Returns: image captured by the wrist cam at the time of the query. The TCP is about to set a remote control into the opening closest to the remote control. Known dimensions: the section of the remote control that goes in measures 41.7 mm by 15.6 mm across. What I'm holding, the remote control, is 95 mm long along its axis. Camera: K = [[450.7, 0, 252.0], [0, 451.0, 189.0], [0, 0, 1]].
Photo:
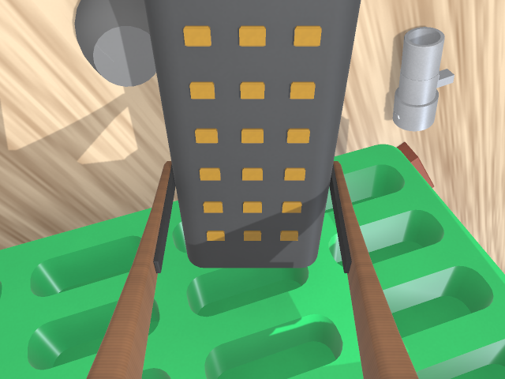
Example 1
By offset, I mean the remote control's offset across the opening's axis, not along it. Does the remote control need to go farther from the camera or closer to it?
Closer to the camera, by 1.7 mm.

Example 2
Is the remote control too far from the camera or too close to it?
Too far from the camera, by 1.7 mm.

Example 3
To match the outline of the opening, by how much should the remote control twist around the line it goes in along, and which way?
Anticlockwise, 17°.

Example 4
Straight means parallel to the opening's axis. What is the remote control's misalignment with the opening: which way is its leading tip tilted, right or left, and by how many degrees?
Left, 5 degrees

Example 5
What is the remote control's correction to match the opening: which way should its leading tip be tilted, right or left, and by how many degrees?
Right, 5 degrees

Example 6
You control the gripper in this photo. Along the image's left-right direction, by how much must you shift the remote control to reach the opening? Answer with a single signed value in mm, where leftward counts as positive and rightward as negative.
+3.0 mm
